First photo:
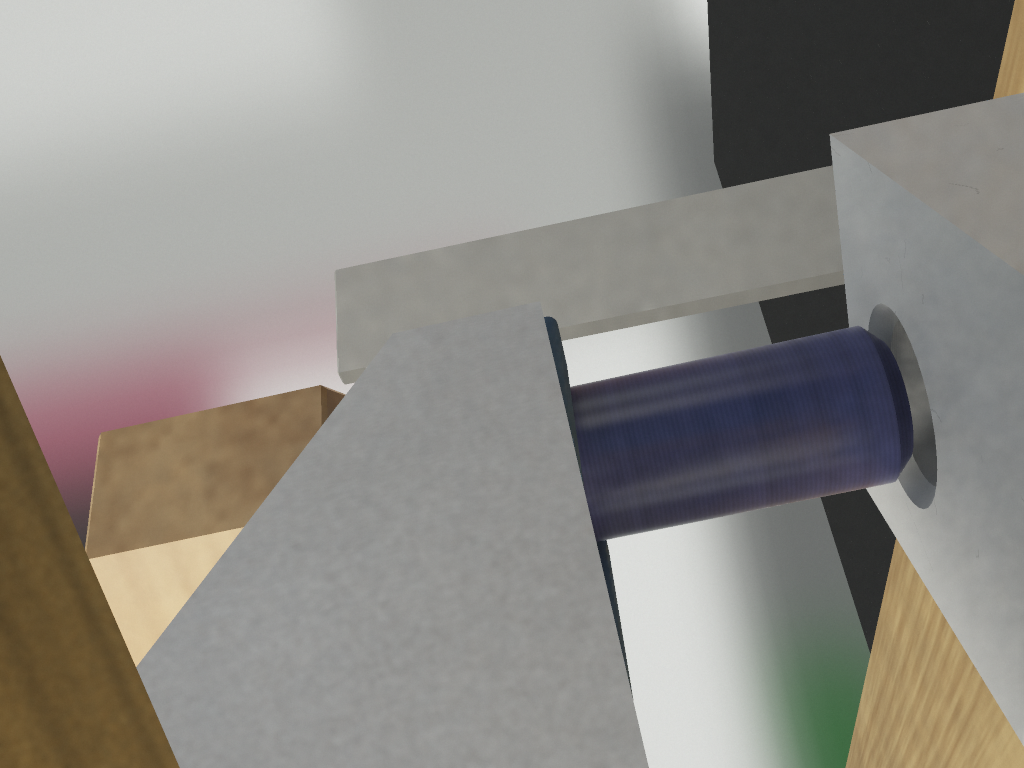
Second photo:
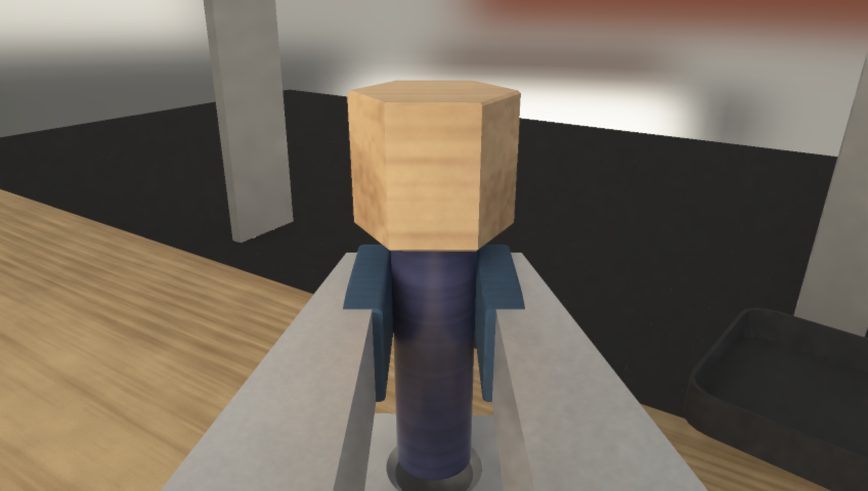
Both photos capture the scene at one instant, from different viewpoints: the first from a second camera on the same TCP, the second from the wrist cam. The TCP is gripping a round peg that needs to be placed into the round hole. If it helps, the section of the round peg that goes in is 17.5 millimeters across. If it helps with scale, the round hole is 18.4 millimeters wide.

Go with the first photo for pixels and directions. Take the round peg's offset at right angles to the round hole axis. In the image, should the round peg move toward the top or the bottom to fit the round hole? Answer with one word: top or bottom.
bottom

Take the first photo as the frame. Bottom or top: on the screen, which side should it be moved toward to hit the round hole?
bottom

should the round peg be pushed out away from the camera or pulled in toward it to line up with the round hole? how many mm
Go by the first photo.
pulled in toward the camera, 2 mm

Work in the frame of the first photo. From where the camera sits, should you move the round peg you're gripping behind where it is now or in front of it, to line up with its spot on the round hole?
In front
